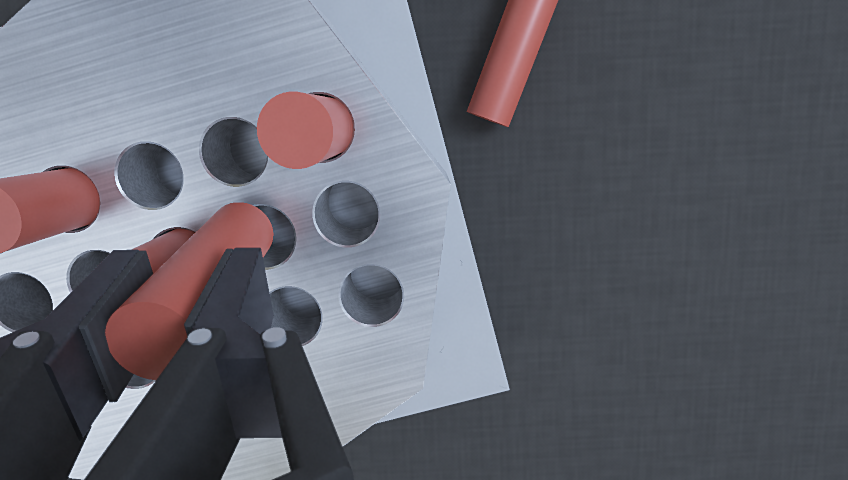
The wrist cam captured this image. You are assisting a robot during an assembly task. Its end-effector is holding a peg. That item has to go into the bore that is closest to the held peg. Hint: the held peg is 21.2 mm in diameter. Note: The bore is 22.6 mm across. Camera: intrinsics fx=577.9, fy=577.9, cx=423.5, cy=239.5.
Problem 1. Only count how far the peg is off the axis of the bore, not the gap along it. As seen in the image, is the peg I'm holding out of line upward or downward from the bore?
upward

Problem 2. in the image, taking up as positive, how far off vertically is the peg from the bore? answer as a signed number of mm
+4 mm

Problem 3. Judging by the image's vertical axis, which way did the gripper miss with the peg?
Up

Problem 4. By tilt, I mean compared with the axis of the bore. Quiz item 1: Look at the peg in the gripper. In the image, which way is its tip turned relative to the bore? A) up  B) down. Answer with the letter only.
A

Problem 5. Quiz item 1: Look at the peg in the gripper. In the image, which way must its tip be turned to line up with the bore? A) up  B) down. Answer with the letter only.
B

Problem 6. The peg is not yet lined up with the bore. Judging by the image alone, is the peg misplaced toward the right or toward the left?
Toward the left

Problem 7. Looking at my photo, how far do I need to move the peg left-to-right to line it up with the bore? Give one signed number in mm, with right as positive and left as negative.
+5 mm

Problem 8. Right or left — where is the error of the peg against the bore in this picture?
Left
